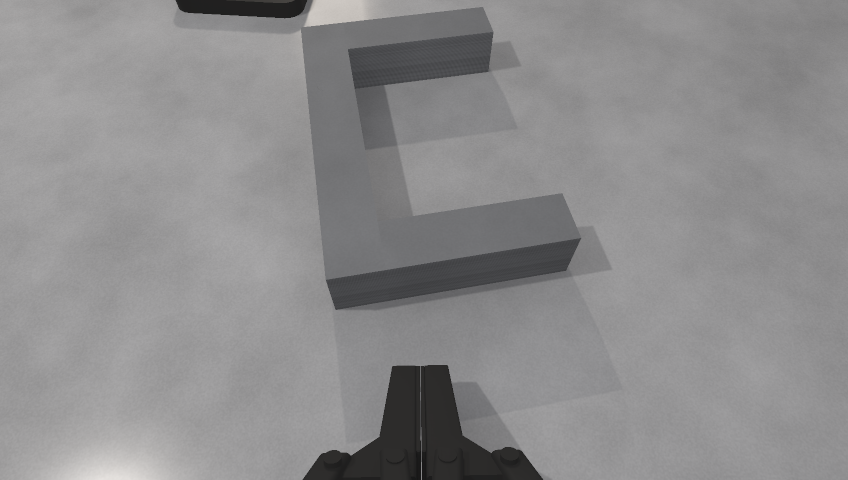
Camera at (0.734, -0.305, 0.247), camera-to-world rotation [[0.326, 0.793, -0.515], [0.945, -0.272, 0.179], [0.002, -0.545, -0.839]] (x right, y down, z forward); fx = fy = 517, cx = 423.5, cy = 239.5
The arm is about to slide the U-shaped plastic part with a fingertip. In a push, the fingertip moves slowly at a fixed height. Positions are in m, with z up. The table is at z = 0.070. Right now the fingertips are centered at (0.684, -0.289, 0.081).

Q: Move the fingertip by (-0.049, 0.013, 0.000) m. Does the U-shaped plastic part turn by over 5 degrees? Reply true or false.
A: false

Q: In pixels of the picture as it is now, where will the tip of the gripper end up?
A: (411, 248)

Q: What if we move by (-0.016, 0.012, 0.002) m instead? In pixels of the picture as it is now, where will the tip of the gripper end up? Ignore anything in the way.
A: (439, 322)

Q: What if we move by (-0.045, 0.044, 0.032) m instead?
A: (499, 181)

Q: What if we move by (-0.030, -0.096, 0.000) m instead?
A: (107, 388)
